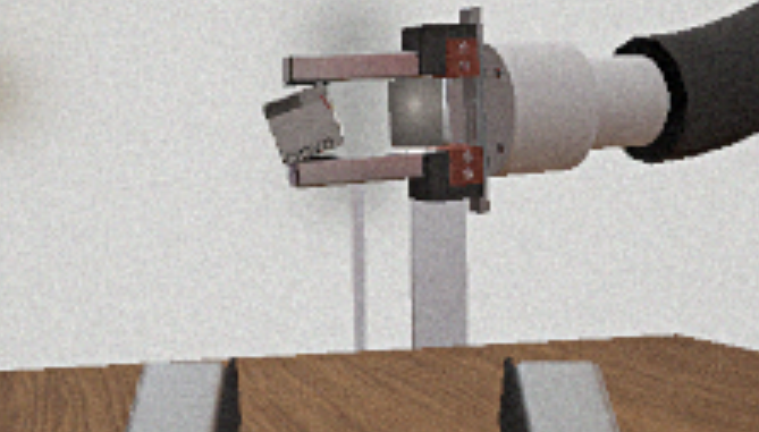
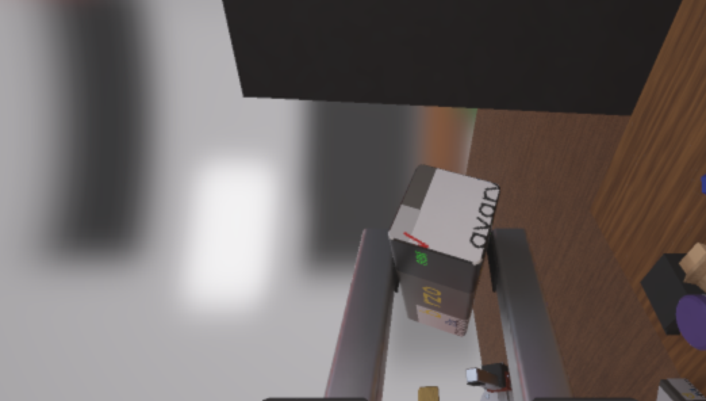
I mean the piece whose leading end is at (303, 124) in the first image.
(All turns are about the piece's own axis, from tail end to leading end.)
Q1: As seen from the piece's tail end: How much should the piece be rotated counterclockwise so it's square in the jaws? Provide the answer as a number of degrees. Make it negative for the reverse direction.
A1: +18
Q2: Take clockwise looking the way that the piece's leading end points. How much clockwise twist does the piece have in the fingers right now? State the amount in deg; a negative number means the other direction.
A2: +18
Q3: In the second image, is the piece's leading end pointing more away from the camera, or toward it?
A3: Away
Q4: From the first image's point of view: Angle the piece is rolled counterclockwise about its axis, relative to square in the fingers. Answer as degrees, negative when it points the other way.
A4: +18
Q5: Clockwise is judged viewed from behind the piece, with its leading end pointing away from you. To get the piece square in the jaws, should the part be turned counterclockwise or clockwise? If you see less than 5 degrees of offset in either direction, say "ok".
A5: Counterclockwise
